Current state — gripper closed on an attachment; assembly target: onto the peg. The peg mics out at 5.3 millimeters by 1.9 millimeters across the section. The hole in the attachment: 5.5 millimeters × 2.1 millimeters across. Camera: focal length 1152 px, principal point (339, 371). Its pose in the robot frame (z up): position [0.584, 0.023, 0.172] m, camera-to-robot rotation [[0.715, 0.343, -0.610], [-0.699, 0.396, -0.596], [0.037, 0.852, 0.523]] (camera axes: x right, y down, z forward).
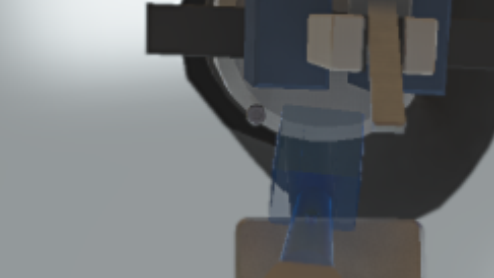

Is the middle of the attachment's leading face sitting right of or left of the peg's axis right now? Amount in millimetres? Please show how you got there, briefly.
Leading end at (321, 133), peg at (388, 128)
Gap along the axis ≈ 1.7 mm
Pushed straight on, it lands at (321, 128)
Its miss has a component of 66.7 px left
Scale that way ≈ 6.31 px/mm
Offset = 66.7 / 6.31 = 10.6 mm
Answer: left, 10.6 mm
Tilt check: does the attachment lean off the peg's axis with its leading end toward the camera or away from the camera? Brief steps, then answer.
If it were straight, the attachment would be seen about 32° from end-on
It's seen about 30° from end-on
Its rear end leans 32 - 30 = 2° toward the camera, so its leading end points away from the camera
Answer: away
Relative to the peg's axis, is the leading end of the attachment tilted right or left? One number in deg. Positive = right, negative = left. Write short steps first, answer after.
Leading end at (321, 133)
30 mm back along its center line: (309, 244)
If it were straight, that would be at (319, 249)
The difference has a component of 9.9 px left
At about 7.24 px/mm, that's 9.9 / 7.24 = 1.4 mm
Its rear end leans asin(1.4 / 30) = 3° that way, so its leading end points right
Answer: 3
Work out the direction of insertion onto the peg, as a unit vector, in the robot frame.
[-0.68, -0.71, -0.20]
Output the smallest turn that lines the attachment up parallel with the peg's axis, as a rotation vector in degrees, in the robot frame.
[2, -1, -3]
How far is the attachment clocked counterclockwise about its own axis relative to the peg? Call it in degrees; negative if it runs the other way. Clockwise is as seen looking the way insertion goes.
-2
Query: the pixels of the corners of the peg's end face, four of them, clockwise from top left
(375, 125), (402, 126), (401, 131), (374, 130)
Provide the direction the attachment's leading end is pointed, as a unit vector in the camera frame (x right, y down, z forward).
[0.05, -0.66, 0.75]
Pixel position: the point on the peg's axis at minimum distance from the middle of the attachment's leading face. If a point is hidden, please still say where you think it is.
(388, 134)
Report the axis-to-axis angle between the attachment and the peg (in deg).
3°
